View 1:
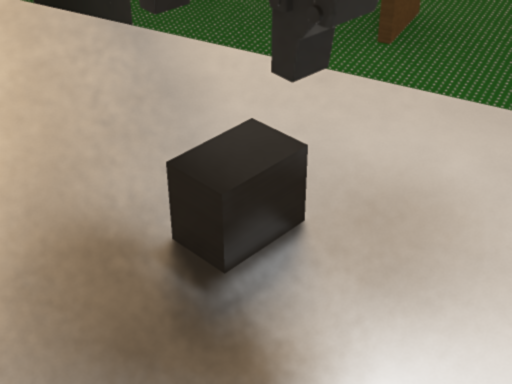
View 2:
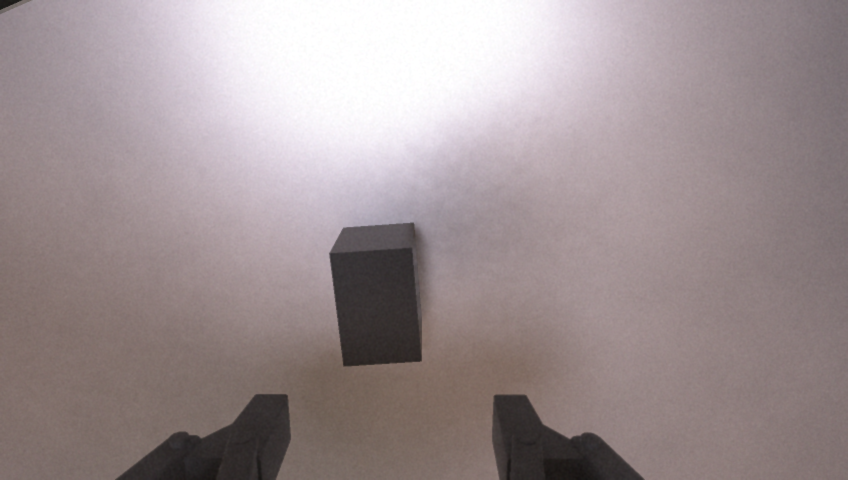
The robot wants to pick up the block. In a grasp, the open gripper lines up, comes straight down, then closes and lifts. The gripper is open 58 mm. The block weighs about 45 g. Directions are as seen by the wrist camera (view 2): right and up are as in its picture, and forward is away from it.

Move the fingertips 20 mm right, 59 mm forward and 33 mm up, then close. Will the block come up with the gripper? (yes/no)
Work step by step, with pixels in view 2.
Open fingertips: [376, 286] and [525, 286]
Their height above the table: 25 mm
Way in: a finger hits the block at [350, 316].
Answer: no

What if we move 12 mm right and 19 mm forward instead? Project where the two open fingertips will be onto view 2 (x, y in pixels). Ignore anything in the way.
[342, 399] and [523, 399]

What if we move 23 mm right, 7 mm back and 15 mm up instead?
[367, 369] and [579, 369]
